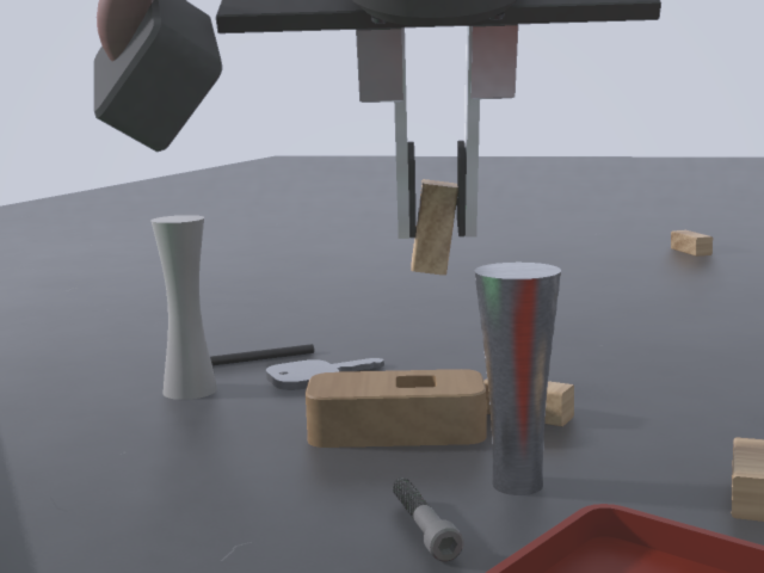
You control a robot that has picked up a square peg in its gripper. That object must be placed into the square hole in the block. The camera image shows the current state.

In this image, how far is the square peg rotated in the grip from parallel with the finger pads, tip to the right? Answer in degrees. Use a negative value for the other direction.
-9

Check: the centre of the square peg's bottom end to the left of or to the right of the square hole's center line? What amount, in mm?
5.3 mm right

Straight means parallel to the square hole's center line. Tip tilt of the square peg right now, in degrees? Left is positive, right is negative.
+9°

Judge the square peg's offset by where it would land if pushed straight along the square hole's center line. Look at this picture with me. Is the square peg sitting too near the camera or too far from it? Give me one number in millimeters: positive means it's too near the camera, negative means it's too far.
-12.7 mm
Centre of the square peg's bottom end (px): [428, 269]
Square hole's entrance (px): [416, 381]
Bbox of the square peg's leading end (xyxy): [411, 264, 446, 275]
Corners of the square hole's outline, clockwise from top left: [396, 375], [435, 375], [437, 387], [395, 388]
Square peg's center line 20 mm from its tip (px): [436, 214]
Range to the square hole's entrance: 35.6 cm
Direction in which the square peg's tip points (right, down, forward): [-0.12, 0.97, 0.23]
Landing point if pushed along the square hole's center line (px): [430, 370]
